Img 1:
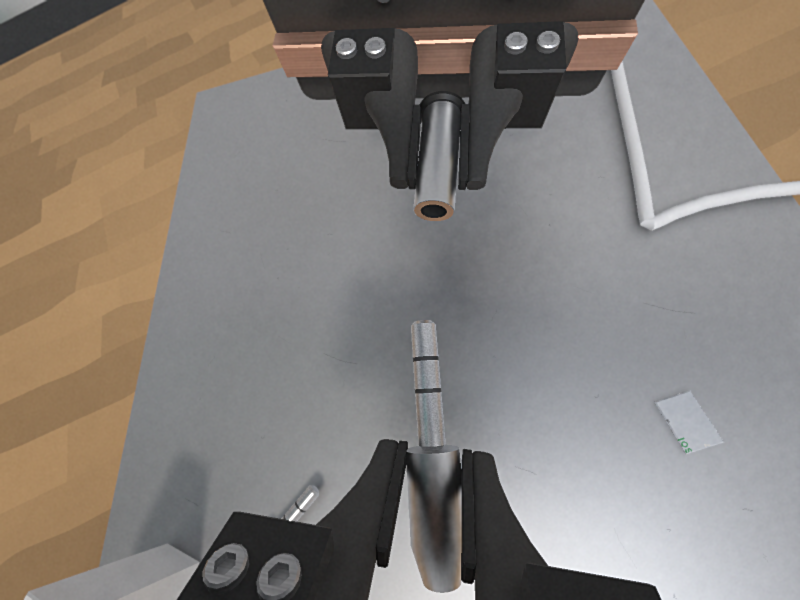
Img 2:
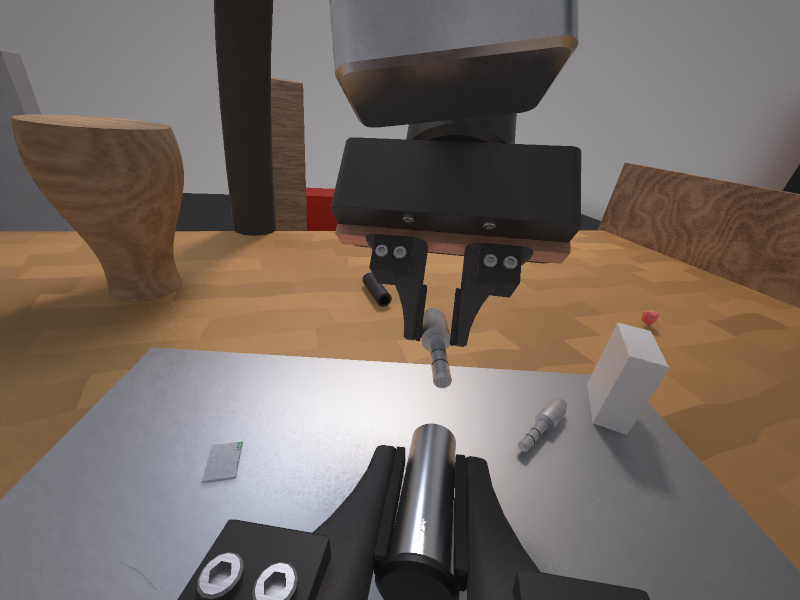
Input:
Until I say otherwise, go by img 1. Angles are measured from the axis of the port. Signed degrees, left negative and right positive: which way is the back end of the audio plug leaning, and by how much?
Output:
+9°
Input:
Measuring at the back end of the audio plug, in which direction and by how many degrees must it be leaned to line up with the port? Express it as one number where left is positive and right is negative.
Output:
+9°
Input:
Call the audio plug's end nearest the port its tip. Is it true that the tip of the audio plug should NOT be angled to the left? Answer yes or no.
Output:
yes
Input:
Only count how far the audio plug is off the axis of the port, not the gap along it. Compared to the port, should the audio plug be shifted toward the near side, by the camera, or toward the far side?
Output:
Toward the near side, 3.0 mm.
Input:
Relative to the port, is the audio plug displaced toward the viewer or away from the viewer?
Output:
Away from the viewer
